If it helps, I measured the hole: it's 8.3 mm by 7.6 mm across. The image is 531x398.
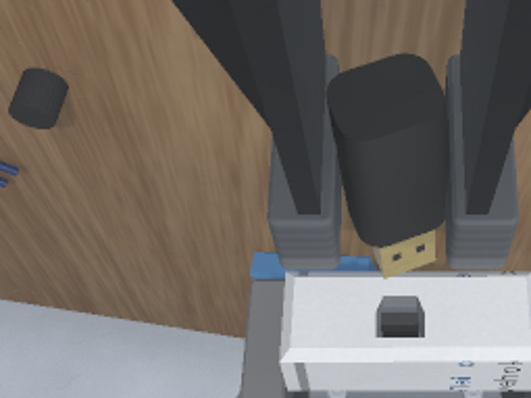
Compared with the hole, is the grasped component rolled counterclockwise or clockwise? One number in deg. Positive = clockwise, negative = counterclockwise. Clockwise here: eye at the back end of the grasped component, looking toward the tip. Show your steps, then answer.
Across its tip, its midline runs from (375, 259) to (426, 240)
Matched to the hole, that would run from (374, 250) to (428, 249)
So it's rolled about 20° counterclockwise
Answer: -20
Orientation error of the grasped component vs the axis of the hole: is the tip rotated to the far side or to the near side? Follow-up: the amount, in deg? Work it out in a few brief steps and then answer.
Tip at (401, 249)
30 mm back along its center line: (389, 134)
If it were straight, that would be at (403, 132)
The difference has a component of 1.7 px to the near side
At about 6.87 px/mm, that's 1.7 / 6.87 = 0.2 mm
Its back end leans asin(0.2 / 30) = 0° that way
Answer: 0°
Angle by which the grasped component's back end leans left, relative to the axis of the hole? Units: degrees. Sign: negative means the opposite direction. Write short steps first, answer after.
Tip at (401, 249)
30 mm back along its center line: (389, 134)
If it were straight, that would be at (403, 132)
The difference has a component of 14.1 px left
At about 8.37 px/mm, that's 14.1 / 8.37 = 1.7 mm
Its back end leans asin(1.7 / 30) = 3° that way, so its tip points right
Answer: 3
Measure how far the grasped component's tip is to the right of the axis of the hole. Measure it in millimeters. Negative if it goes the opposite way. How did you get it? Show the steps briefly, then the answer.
Tip at (401, 249), hole at (400, 316)
Gap along the axis ≈ 24.3 mm
Pushed straight in, it lands at (400, 316)
Its miss has a component of 0.1 px right
Scale that way ≈ 5.9 px/mm
Offset = 0.1 / 5.9 = 0.0 mm
Answer: 0.0
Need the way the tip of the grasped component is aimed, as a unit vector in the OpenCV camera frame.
[0.05, 0.53, 0.85]
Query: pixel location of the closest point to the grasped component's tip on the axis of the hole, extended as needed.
(401, 249)
